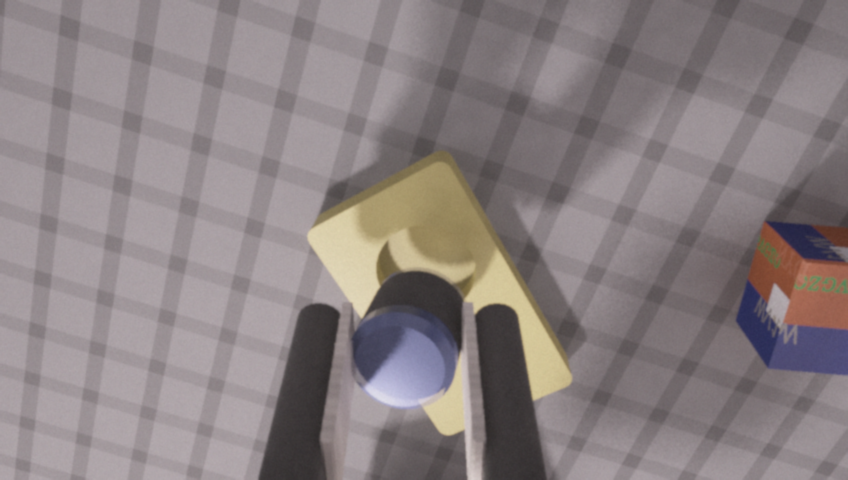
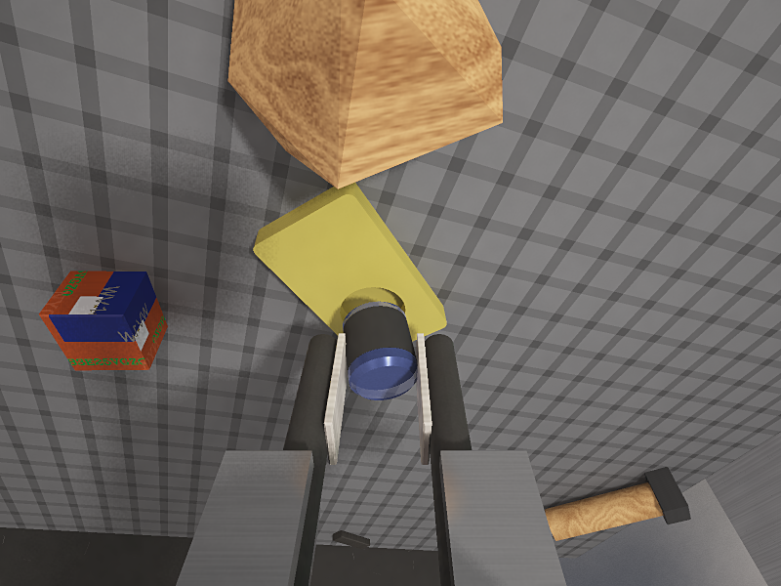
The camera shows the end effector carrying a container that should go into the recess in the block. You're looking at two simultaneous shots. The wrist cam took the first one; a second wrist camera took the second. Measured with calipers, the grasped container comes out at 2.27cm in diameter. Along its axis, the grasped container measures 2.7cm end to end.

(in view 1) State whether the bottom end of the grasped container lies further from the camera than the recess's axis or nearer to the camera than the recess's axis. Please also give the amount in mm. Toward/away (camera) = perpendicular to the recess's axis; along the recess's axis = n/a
Further, 5.1 mm
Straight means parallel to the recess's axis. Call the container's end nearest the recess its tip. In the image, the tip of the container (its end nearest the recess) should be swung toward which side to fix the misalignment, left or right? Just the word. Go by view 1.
left
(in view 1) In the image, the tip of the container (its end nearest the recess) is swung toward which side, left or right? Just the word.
right
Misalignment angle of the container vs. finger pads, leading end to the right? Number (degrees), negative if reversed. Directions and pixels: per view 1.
9
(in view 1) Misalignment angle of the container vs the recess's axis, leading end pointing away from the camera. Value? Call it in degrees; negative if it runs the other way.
2
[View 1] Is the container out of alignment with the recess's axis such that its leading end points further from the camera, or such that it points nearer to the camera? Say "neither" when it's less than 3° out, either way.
neither
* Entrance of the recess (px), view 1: [425, 271]
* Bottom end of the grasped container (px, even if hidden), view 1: [422, 307]
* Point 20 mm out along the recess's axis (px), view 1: [420, 311]
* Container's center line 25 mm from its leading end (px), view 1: [401, 361]
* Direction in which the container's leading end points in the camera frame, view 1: [0.16, -0.36, 0.92]
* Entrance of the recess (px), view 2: [372, 311]
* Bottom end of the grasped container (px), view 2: [373, 319]
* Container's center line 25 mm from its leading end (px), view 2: [384, 377]
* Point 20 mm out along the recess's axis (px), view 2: [374, 352]
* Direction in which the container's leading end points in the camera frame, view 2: [-0.16, -0.70, 0.70]
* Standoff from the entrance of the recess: 9.3 mm
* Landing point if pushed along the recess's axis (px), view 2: [373, 302]
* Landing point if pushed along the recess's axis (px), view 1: [424, 289]
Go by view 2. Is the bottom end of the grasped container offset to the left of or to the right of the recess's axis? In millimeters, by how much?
Right, 0.3 mm
